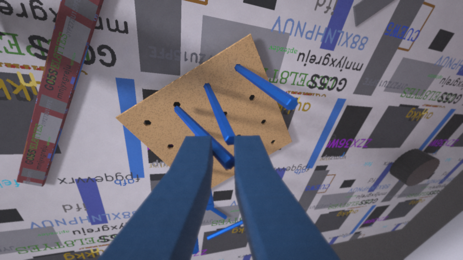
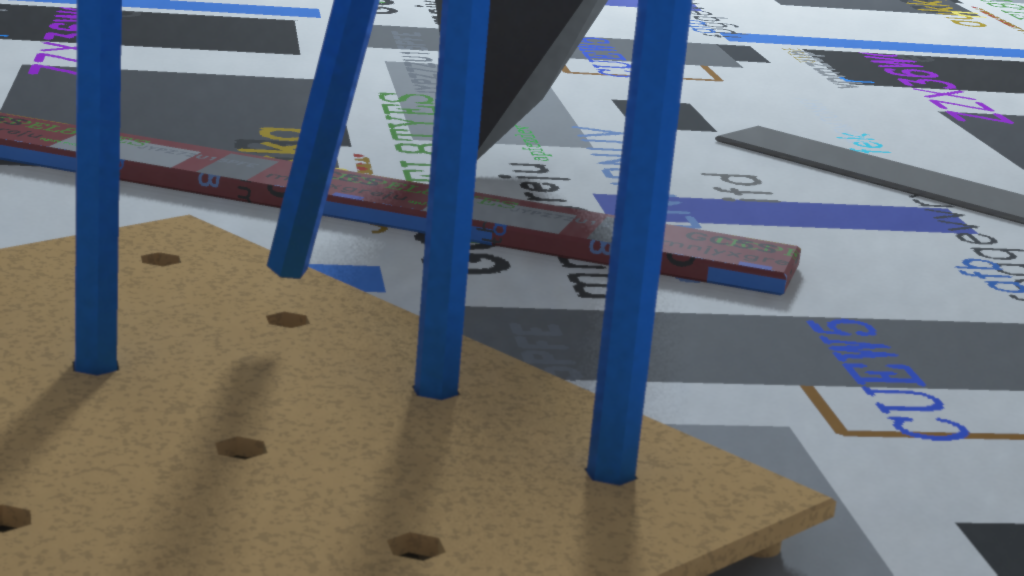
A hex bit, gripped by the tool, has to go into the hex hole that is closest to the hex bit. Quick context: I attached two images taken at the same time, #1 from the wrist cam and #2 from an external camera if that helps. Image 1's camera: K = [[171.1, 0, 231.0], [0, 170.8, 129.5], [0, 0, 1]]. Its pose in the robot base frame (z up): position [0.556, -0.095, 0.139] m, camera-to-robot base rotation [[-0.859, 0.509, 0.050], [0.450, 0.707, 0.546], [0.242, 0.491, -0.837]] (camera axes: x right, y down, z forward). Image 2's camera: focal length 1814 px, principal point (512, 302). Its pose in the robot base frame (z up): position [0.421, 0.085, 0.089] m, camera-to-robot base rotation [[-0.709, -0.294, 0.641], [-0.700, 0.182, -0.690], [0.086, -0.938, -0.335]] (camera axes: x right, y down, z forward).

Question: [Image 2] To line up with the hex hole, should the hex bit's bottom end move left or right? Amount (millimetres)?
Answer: right, 0.5 mm

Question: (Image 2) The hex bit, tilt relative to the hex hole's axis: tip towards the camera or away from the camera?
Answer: away

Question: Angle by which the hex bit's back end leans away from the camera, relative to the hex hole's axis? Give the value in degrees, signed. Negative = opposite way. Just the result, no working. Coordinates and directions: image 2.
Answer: -13

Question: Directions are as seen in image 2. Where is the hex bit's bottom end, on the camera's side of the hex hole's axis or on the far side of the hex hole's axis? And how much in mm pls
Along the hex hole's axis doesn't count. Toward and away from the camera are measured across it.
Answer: camera's side, 0.4 mm

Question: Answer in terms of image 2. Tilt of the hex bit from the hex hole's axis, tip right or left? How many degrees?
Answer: left, 10°

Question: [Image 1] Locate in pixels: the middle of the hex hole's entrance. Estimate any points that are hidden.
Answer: (177, 105)

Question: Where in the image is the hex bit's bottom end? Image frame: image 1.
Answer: (177, 109)

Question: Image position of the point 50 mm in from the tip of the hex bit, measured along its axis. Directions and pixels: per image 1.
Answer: (199, 131)

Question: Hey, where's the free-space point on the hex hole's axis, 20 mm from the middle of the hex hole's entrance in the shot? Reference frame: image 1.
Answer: (176, 115)

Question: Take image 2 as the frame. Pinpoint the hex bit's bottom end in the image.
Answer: (286, 269)

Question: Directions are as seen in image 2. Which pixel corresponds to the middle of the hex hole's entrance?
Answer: (287, 319)

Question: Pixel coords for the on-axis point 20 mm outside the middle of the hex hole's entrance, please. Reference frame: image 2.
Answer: (294, 169)

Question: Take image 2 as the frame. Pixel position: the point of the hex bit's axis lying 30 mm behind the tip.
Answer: (341, 60)

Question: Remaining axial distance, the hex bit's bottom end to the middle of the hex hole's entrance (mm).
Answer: 6.9 mm

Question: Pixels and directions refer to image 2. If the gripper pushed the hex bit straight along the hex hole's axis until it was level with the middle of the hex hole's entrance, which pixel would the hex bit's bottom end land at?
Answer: (284, 320)

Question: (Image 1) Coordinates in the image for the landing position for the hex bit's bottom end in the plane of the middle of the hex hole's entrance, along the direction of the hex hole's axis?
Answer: (177, 105)
